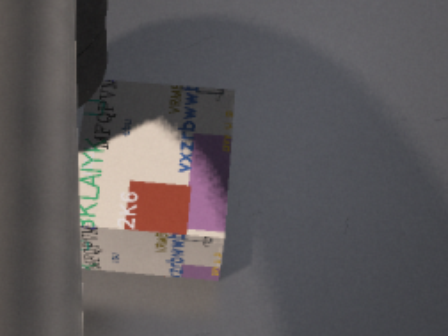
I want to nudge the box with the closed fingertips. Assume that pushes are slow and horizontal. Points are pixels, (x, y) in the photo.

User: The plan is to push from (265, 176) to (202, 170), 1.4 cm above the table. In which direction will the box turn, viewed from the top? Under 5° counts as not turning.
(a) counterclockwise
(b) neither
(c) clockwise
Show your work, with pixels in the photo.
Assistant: In the photo, it goes mostly left.
The center of mass is at (153, 178). Projected to the push's height, it's at (152, 186).
The push's line passes above the center of mass.
Pushing left, above the center of mass, turns it counterclockwise.
Answer: a
